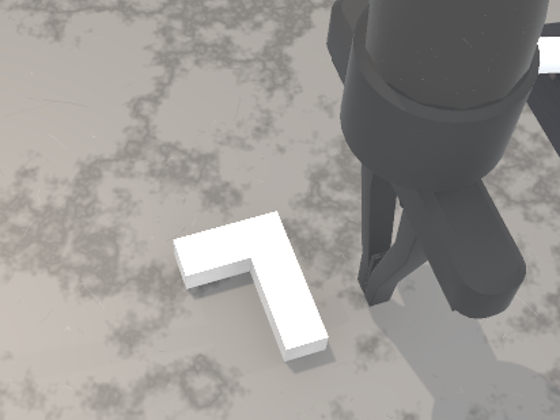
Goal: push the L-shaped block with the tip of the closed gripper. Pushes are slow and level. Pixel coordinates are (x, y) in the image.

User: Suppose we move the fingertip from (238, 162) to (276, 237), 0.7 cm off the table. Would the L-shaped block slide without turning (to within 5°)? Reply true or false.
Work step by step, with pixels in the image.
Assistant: In the image, it goes mostly down.
The center of mass is at (258, 275).
The push's line passes right of the center of mass.
Pushing down, right of the center of mass, turns it clockwise.
Answer: false
